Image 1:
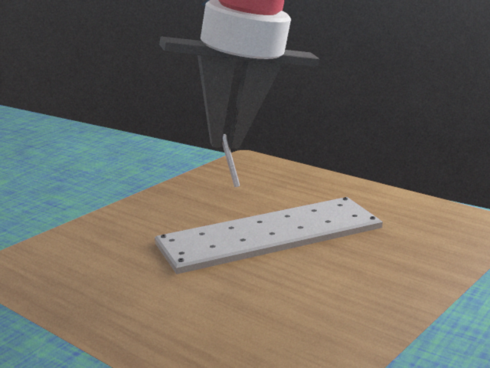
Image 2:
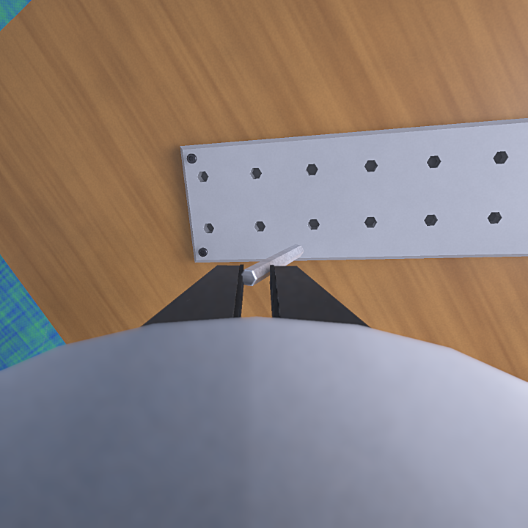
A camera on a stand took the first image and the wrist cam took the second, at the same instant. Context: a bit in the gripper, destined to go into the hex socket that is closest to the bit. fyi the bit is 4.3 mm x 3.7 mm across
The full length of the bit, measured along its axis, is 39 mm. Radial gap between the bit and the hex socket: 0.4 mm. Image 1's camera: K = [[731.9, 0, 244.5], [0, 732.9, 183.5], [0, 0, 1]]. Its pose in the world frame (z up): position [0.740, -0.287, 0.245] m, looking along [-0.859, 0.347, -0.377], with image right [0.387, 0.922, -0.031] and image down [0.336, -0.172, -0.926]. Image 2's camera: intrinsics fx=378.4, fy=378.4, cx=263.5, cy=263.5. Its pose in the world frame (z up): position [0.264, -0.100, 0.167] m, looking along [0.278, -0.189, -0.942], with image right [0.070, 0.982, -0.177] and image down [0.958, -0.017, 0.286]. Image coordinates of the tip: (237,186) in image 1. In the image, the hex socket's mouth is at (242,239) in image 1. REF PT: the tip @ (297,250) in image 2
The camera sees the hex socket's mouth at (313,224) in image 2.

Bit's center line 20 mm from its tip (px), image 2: (276,262)
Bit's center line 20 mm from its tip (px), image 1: (229,160)
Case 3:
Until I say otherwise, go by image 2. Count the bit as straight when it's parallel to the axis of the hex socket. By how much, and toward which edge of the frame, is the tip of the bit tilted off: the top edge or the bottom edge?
5° toward the bottom edge
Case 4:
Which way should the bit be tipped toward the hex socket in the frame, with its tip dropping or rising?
rising
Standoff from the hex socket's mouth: 42.9 mm
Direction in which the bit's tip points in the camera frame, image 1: [0.25, 0.90, 0.36]
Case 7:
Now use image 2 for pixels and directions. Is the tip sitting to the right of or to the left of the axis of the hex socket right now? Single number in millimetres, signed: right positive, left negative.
-2.7
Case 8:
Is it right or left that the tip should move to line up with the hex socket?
Right
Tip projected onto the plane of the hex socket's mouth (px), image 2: (307,225)
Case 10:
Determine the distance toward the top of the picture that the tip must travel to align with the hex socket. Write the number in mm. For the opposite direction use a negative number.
0.3
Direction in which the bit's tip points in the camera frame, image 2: [0.37, -0.19, 0.91]
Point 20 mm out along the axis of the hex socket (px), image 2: (310,234)
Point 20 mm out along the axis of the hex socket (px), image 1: (241,214)
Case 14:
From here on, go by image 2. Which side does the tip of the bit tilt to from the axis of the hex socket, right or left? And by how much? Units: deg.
Right, 12°
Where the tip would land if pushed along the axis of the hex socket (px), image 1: (239,240)
